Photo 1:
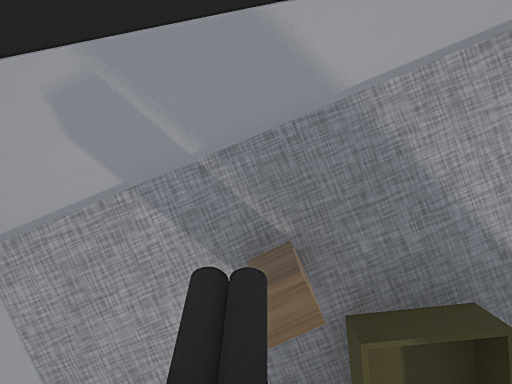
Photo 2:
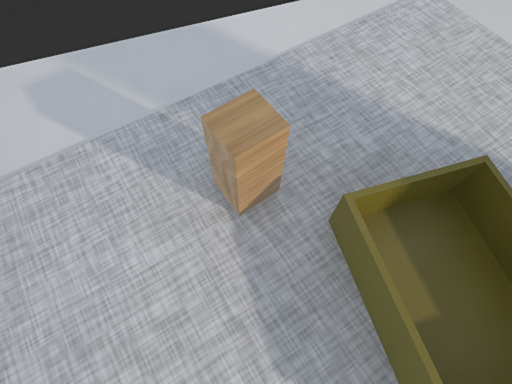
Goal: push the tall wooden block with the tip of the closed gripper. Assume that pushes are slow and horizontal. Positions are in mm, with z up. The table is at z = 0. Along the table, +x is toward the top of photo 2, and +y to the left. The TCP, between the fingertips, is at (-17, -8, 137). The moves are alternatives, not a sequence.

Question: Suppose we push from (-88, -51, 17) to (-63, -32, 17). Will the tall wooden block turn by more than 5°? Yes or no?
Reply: Yes

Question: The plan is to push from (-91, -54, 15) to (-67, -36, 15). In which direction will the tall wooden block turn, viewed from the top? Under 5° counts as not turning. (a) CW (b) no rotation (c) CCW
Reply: a
